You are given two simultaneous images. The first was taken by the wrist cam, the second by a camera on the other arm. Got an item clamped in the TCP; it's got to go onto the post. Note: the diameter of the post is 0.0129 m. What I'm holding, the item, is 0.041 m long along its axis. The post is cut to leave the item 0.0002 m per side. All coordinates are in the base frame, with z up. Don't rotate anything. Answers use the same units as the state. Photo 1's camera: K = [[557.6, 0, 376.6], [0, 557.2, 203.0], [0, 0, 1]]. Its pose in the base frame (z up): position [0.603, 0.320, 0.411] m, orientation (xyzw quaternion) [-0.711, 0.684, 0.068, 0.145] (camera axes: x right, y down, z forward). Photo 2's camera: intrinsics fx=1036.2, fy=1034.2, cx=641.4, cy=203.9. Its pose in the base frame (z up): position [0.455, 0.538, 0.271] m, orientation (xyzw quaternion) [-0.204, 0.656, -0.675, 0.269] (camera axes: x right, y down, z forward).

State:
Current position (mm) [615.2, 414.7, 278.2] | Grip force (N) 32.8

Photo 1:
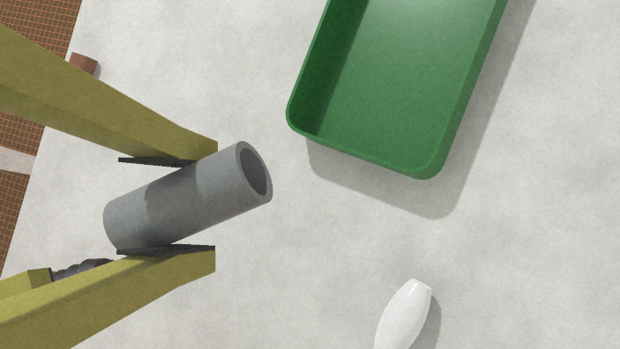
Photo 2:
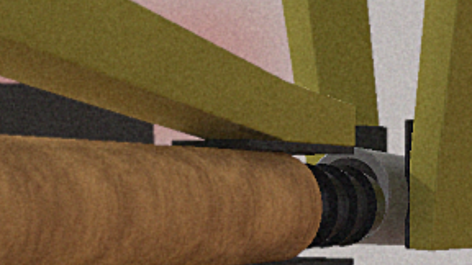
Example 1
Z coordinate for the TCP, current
278.2
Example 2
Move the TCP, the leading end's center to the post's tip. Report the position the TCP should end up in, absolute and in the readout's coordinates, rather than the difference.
[602.1, 421.8, 275.2]
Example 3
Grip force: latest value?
32.8 N
